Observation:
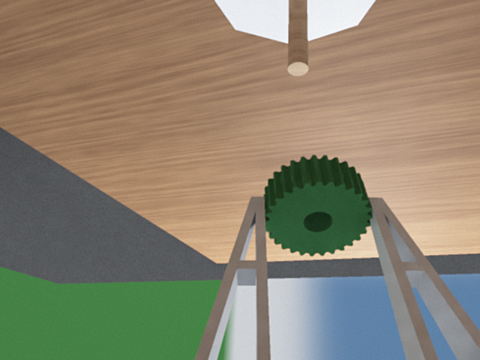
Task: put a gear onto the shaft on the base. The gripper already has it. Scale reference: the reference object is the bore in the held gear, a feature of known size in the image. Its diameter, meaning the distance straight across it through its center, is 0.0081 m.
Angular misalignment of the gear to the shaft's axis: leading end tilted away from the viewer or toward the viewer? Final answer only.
away

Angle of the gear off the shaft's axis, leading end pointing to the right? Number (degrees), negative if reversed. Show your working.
Leading end at (313, 194)
10 mm back along its center line: (317, 218)
If it were straight, that would be at (314, 226)
The difference has a component of 3.2 px to the right
At about 3.55 px/mm, that's 3.2 / 3.55 = 0.9 mm
Its tail end leans asin(0.9 / 10) = 5° that way, so its leading end points to the left
So: -5

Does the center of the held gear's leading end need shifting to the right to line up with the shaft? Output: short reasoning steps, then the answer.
Leading end at (313, 194), shaft at (298, 69)
Gap along the axis ≈ 47.6 mm
Pushed straight on, it lands at (311, 69)
Its miss has a component of 13.1 px to the right
Scale that way ≈ 2.9 px/mm
Offset = 13.1 / 2.9 = 4.5 mm
So: no

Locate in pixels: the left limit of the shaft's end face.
(287, 69)

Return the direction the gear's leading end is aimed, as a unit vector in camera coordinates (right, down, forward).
[0.02, -0.65, 0.76]

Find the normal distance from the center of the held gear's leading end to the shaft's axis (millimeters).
4.5 mm
